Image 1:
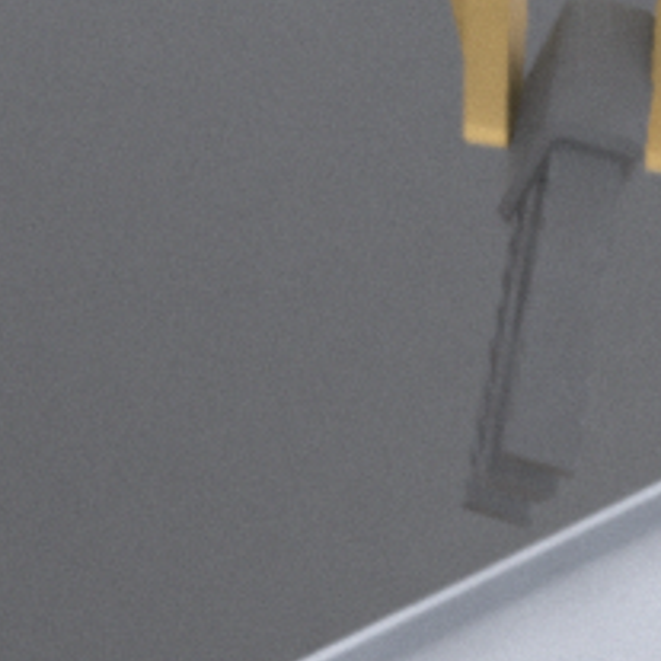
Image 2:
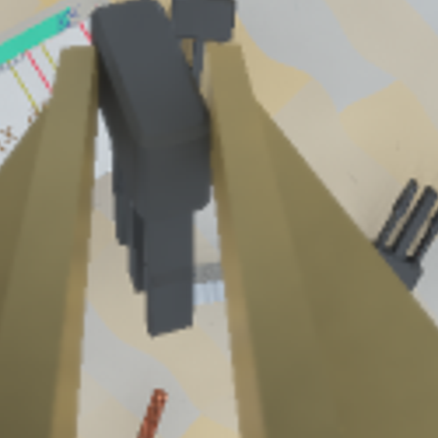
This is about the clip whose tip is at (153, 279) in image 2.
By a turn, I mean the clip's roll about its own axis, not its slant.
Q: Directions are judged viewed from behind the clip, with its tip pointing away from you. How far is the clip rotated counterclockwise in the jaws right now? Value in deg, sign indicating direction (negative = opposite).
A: 16
